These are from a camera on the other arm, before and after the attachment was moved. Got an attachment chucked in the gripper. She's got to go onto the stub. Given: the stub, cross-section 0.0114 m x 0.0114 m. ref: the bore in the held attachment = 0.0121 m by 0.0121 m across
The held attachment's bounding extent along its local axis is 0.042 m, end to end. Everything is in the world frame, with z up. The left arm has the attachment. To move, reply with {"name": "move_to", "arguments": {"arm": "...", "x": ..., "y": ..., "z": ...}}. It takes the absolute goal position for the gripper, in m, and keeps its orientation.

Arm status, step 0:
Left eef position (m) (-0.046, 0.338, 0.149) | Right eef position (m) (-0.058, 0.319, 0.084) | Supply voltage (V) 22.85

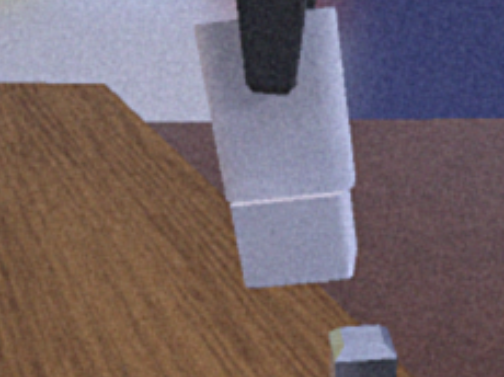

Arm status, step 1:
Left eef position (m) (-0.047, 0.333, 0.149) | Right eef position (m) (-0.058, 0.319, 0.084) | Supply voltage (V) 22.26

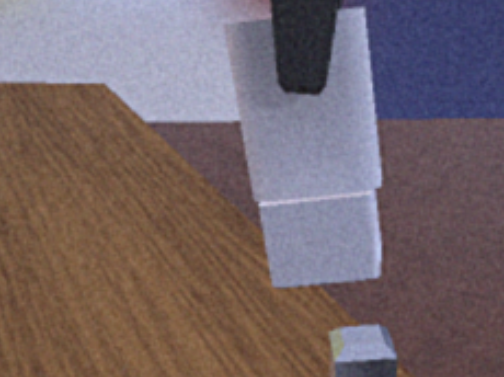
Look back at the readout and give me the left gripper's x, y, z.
(-0.047, 0.333, 0.149)
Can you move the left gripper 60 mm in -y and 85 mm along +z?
{"name": "move_to", "arguments": {"arm": "left", "x": -0.047, "y": 0.273, "z": 0.234}}
